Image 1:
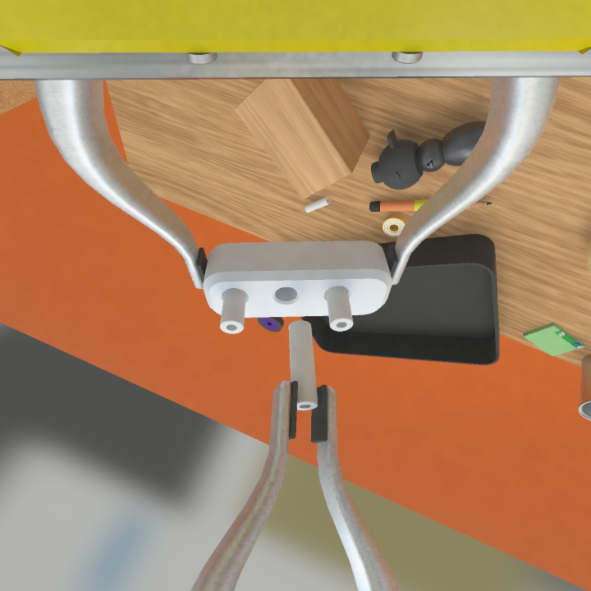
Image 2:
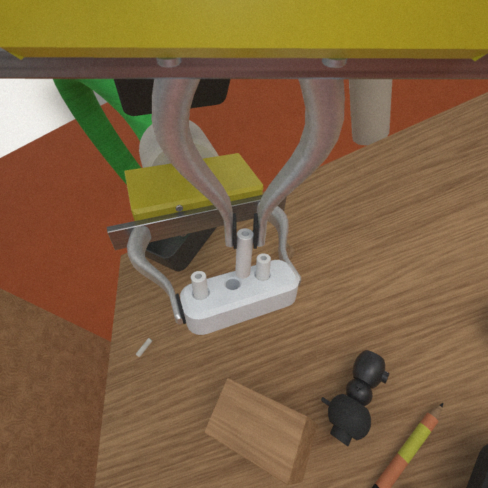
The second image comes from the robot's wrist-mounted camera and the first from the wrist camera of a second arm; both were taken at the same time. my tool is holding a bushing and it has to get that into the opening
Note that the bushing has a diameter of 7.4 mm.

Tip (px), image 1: (299, 326)
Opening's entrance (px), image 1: (286, 296)
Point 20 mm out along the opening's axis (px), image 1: (287, 347)
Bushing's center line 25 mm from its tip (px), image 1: (304, 401)
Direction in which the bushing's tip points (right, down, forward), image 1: [-0.05, -0.81, 0.59]
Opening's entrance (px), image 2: (232, 283)
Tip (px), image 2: (242, 272)
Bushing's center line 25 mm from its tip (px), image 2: (245, 235)
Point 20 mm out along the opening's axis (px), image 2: (231, 255)
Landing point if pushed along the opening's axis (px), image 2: (242, 285)
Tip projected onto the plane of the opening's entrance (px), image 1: (298, 302)
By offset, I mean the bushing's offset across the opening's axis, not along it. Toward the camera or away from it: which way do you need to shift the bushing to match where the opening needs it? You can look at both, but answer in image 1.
Toward
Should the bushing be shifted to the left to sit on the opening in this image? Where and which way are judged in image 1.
Yes
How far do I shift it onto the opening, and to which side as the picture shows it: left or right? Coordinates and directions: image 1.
4.2 mm to the left
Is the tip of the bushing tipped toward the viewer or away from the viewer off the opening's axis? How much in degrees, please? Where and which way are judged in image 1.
Toward, 4°
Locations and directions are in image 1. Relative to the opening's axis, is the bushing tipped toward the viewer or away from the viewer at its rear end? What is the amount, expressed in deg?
Away, 4°
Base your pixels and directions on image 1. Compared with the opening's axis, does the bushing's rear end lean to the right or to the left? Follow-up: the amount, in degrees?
Right, 1°
